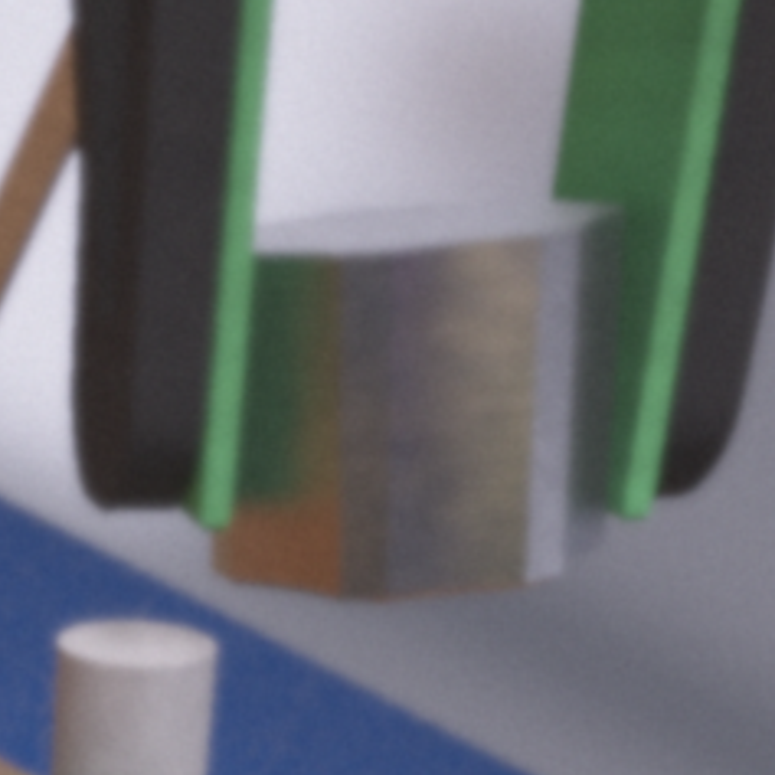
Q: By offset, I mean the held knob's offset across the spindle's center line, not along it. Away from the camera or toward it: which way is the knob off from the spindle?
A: away
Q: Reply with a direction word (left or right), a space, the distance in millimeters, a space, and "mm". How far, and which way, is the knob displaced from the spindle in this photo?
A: right 10.8 mm
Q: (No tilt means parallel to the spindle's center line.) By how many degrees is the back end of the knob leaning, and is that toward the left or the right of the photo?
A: 6°, toward the left.
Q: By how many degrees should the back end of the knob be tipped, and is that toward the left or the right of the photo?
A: 6°, toward the right.
